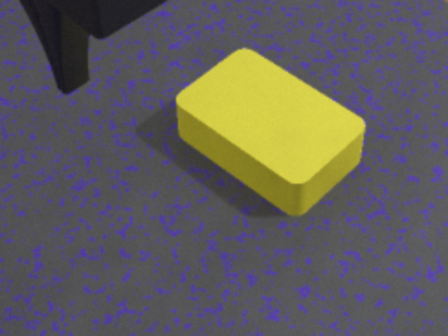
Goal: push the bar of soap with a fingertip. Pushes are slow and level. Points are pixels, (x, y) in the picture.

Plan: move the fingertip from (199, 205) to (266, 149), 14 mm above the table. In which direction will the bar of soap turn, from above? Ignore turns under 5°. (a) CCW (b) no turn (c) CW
a
